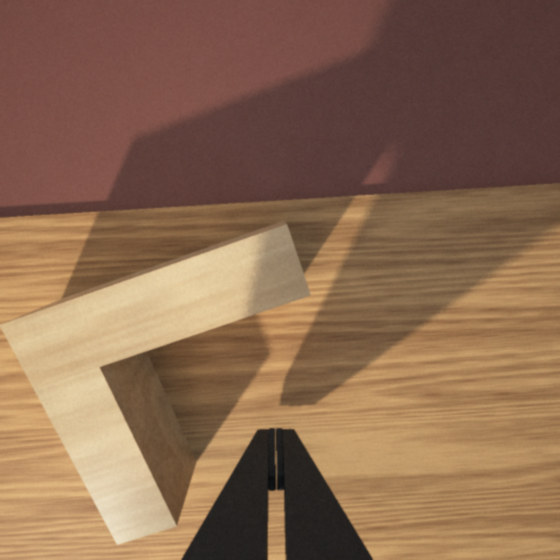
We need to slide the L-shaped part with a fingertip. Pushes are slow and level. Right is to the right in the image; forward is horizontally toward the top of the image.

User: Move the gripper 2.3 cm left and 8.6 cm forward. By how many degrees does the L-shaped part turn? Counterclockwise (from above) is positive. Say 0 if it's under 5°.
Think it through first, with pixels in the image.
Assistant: The push goes from (275, 435) to (201, 187).
In the image, it goes mostly up.
The center of mass is at (152, 354). Projected to the push's height, it's at (158, 346).
The push's line passes right of the center of mass.
Pushing up, right of the center of mass, turns it counterclockwise.
Answer: 39

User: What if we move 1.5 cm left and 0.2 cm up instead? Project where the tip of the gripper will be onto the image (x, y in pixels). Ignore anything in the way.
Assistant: (234, 438)
